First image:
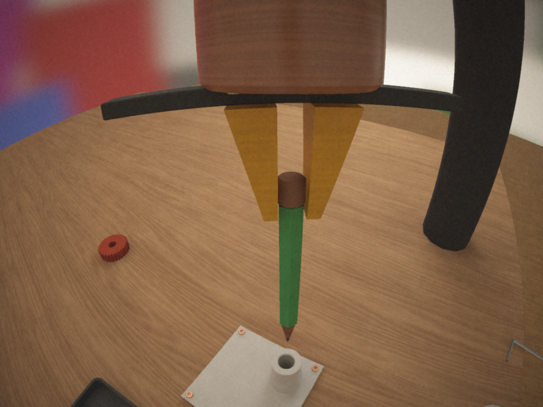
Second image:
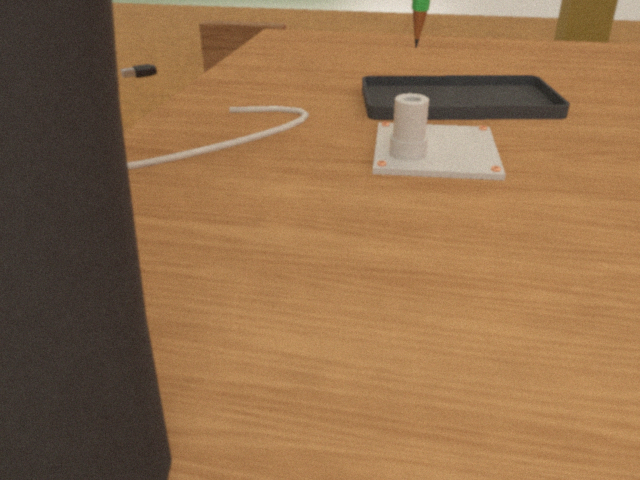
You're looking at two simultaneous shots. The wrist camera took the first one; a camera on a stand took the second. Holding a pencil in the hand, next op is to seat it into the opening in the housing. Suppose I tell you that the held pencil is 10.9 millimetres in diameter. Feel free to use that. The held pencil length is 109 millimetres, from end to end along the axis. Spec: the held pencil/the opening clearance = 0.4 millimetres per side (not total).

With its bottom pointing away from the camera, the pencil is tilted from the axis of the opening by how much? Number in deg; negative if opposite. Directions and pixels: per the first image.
-3
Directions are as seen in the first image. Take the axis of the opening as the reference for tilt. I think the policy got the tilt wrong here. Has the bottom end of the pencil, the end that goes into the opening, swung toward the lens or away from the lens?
toward
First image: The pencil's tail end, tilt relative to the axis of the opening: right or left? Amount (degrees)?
Left, 1°
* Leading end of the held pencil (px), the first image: (287,340)
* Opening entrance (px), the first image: (286,361)
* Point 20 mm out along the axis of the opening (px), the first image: (287,349)
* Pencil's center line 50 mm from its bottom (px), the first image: (289,287)
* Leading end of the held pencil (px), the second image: (415,47)
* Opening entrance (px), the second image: (411,98)
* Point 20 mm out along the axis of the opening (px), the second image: (414,67)
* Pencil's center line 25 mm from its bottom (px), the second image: (420,5)
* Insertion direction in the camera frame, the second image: [0.00, 0.86, 0.52]
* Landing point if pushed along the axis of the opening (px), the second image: (412,98)
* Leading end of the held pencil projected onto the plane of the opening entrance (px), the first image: (286,361)
